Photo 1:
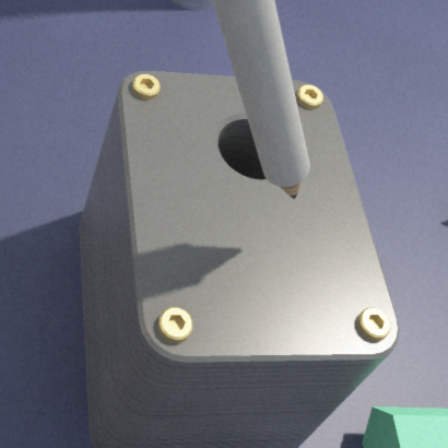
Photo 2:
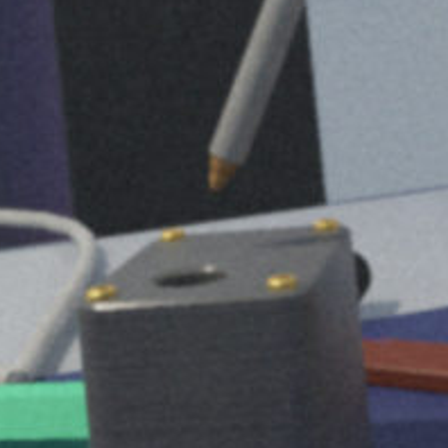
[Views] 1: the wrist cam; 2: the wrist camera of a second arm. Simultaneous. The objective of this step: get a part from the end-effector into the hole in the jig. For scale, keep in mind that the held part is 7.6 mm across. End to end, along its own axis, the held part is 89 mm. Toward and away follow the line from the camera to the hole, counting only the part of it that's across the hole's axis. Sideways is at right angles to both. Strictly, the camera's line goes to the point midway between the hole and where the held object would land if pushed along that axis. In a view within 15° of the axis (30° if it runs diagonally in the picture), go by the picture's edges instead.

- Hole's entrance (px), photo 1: (254,145)
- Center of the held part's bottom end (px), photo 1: (293,196)
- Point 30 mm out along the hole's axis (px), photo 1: (307,40)
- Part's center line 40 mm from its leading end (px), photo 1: (255,44)
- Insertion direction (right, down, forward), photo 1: [-0.22, 0.67, 0.71]
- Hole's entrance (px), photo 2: (192,276)
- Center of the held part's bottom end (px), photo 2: (211,198)
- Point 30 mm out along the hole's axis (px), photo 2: (176,122)
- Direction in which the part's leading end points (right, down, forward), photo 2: [-0.35, 0.93, 0.10]
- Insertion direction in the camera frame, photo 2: [0.10, 0.99, 0.01]
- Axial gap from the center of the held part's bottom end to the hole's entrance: 12 mm
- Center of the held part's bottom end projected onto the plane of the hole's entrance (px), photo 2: (217,253)
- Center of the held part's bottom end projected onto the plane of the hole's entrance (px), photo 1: (272,232)

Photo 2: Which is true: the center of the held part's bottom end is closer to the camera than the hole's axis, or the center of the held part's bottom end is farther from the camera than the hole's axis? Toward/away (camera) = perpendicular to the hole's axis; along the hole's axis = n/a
Farther

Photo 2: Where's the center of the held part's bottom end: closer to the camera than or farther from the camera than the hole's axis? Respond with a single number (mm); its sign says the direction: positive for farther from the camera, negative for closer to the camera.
18

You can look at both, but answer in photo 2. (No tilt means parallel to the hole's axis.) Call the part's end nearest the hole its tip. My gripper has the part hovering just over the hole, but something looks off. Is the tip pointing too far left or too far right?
Too far left.

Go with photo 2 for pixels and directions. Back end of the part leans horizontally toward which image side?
Right

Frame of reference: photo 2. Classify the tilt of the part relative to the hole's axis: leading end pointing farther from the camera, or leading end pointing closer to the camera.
Farther

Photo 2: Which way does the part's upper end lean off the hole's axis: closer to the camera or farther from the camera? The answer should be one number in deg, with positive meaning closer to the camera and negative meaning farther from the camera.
8

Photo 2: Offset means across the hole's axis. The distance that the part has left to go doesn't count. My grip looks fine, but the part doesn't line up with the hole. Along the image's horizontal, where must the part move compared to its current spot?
To the left of it.

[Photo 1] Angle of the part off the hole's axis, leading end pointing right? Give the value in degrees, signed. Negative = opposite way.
22

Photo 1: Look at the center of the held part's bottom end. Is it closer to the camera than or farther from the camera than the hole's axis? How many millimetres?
Closer, 16 mm

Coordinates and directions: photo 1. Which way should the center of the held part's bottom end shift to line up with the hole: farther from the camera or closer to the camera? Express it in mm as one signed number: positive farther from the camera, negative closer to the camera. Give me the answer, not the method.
16
